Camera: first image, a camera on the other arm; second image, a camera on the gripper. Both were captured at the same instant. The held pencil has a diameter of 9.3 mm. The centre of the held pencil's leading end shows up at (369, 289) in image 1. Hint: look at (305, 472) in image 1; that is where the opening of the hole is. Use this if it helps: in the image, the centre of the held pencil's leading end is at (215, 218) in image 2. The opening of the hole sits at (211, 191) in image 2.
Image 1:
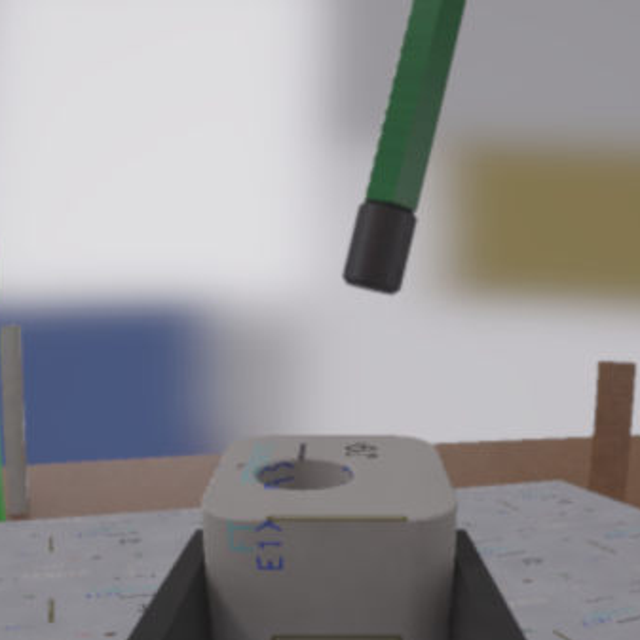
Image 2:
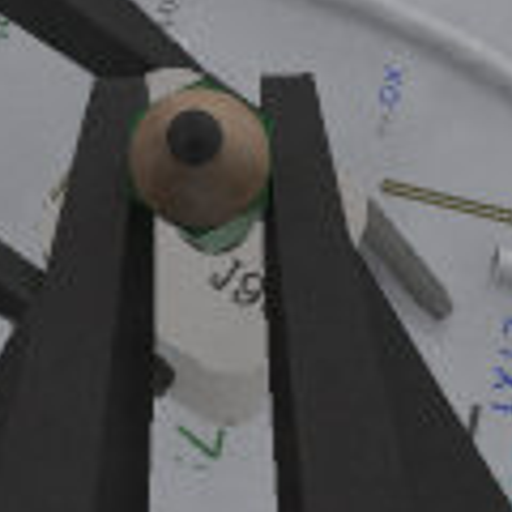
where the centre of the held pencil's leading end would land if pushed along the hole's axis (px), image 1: (368, 458)
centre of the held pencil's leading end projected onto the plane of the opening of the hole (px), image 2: (212, 273)
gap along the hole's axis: 27.2 mm
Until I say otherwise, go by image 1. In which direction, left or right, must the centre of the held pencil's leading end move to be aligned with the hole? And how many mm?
left, 9.9 mm
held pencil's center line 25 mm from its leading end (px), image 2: (213, 211)
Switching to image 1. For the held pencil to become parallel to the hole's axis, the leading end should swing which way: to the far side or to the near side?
far side
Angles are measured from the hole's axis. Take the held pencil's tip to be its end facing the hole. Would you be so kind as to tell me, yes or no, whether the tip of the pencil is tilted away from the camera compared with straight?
No
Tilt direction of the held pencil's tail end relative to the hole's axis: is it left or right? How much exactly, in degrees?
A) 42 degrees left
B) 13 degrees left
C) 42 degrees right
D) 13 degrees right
D
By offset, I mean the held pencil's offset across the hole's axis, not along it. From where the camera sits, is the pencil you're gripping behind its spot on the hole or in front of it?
Behind
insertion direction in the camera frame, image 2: [-0.03, 0.43, 0.90]
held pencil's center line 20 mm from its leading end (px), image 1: (399, 166)
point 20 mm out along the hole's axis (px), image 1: (303, 342)
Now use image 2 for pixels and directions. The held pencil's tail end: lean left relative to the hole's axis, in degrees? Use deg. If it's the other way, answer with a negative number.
1
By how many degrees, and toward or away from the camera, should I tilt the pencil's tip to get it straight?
15 degrees, toward the camera.
